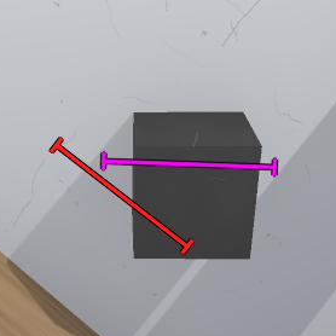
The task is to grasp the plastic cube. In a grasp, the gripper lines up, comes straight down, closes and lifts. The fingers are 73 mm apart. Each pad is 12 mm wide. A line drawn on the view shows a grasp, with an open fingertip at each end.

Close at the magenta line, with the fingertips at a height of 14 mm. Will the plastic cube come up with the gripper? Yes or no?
Yes
